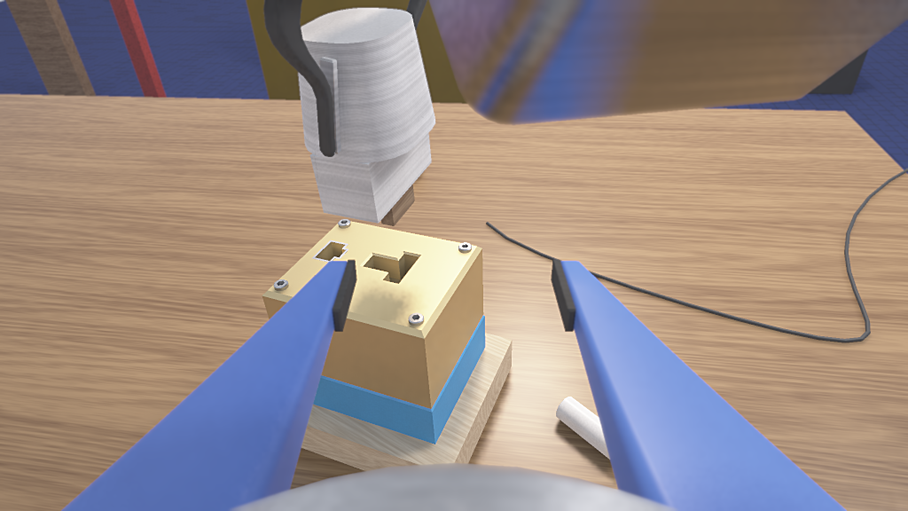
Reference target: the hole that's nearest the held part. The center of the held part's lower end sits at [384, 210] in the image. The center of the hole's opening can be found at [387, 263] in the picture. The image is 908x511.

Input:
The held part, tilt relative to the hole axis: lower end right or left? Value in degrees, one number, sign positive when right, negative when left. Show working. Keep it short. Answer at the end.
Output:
Lower end at [384, 210]
50 mm back along its center line: [363, 79]
If it were straight, that would be at [367, 76]
The difference has a component of 4.0 px left
At about 3.15 px/mm, that's 4.0 / 3.15 = 1.3 mm
Its tail end leans asin(1.3 / 50) = 1° that way, so its lower end points right
Final answer: 1

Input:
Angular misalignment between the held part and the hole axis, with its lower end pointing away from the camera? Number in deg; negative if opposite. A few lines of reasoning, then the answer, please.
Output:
Lower end at [384, 210]
50 mm back along its center line: [363, 79]
If it were straight, that would be at [367, 76]
The difference has a component of 1.8 px toward the camera
At about 1.0 px/mm, that's 1.8 / 1.0 = 1.8 mm
Its tail end leans asin(1.8 / 50) = 2° that way, so its lower end points away from the camera
Final answer: 2

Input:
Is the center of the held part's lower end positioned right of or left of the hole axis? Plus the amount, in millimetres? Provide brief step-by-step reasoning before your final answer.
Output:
Lower end at [384, 210], hole at [387, 263]
Gap along the axis ≈ 25.6 mm
Pushed straight in, it lands at [391, 265]
Its miss has a component of 3.6 px right
Scale that way ≈ 2.52 px/mm
Offset = 3.6 / 2.52 = 1.4 mm
Final answer: Right, 1.4 mm

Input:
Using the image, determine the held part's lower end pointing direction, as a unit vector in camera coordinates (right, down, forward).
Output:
[0.06, 0.79, 0.61]

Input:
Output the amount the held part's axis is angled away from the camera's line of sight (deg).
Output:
58 degrees

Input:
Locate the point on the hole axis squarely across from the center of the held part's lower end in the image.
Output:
[380, 208]

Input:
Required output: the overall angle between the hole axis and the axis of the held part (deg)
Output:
3 degrees
